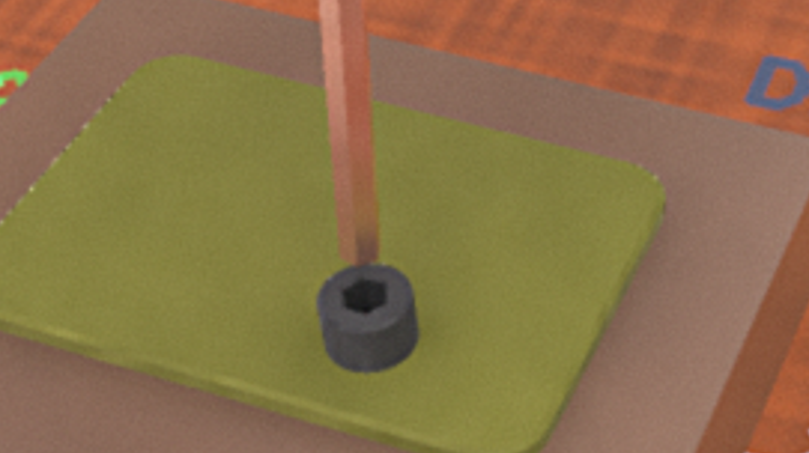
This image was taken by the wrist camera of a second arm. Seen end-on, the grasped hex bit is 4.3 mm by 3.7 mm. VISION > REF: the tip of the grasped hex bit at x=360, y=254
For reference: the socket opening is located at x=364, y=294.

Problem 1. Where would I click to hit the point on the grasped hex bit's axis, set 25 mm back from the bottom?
x=345, y=40
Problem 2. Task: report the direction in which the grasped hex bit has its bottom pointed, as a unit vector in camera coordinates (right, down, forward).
[-0.04, 0.79, 0.62]
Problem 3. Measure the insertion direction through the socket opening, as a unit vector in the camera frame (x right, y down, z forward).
[0.01, 0.72, 0.70]
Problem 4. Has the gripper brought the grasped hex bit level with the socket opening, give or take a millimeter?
yes
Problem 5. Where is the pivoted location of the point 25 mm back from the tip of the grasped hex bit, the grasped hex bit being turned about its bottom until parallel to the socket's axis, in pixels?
x=327, y=57
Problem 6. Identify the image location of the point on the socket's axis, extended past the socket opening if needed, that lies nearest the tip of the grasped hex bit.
x=364, y=292
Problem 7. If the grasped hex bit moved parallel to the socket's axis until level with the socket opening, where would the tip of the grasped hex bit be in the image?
x=361, y=257
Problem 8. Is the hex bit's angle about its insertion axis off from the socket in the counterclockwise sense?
No.
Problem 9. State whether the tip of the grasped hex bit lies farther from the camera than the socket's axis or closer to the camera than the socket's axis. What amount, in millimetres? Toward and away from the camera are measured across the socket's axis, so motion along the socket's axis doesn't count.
farther, 5.2 mm
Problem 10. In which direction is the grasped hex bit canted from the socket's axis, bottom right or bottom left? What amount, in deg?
left, 4°
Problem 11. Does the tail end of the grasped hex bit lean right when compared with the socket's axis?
yes
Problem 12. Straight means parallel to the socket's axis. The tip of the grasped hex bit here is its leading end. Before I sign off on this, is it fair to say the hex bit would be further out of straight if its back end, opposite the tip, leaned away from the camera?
Yes
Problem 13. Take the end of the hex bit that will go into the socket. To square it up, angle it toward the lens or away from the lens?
Away from the lens
